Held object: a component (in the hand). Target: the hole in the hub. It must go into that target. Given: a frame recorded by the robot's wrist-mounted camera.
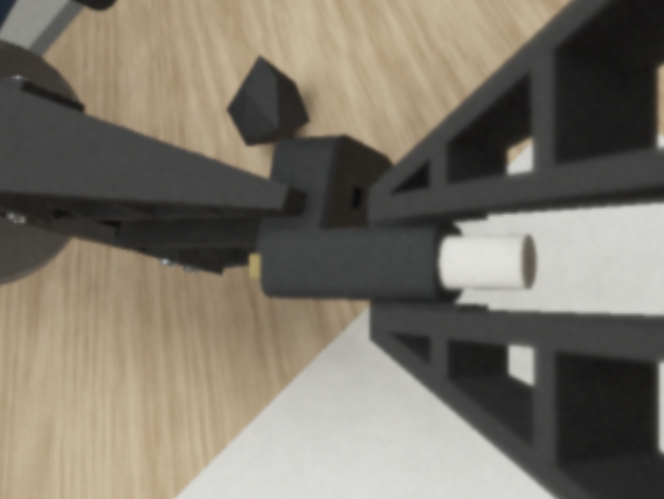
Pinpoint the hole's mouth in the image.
(357, 197)
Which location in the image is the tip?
(255, 266)
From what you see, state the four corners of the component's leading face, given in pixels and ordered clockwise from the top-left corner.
(249, 254), (261, 254), (261, 277), (249, 277)
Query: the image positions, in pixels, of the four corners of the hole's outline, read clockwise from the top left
(355, 185), (363, 189), (359, 209), (351, 205)
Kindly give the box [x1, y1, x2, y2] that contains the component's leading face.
[249, 254, 261, 277]
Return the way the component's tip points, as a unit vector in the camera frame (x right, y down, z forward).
[-0.63, 0.00, 0.78]
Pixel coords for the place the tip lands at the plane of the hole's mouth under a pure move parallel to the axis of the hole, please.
(242, 265)
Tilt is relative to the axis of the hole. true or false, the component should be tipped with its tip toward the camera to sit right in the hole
true
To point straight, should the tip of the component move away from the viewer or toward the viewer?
toward
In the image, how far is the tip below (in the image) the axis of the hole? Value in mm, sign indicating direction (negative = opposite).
12
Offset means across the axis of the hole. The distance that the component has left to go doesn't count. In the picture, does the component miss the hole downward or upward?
It misses downward in the picture.
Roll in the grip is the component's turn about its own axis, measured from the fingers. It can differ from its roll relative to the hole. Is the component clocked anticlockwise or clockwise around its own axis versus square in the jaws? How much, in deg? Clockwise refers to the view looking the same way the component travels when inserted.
Unclear from this view: probably between 9° clockwise and 31° anticlockwise. I'd look again from closer, or from another side.
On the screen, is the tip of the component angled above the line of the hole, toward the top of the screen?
No
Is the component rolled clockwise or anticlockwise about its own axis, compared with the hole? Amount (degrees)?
Unclear from this view: somewhere between 2° anticlockwise and 42° anticlockwise. A closer look or another angle would help.
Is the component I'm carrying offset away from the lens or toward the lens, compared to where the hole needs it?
It's offset toward the lens.
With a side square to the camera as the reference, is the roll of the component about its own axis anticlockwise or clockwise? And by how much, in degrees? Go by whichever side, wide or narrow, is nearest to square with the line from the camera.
Unclear from this view: somewhere between 24° clockwise and 16° anticlockwise. A closer look or another angle would help.
